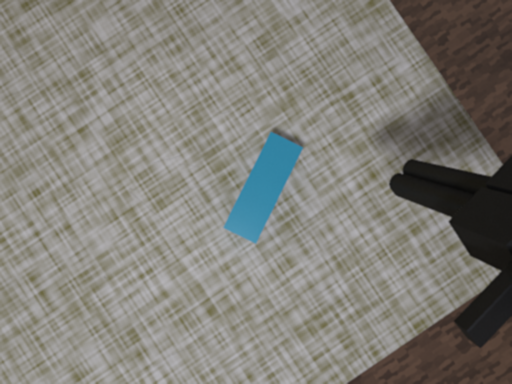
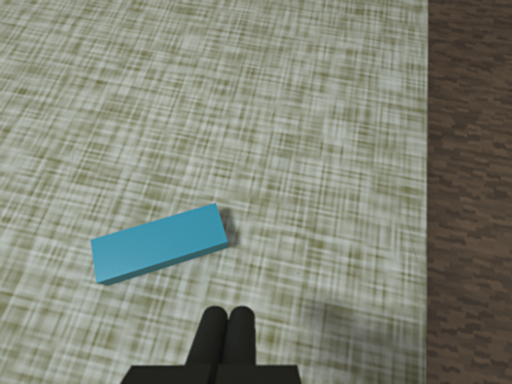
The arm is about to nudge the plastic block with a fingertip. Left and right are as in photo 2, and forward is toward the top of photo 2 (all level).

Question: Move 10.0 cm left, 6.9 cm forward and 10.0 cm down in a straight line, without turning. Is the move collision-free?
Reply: No.
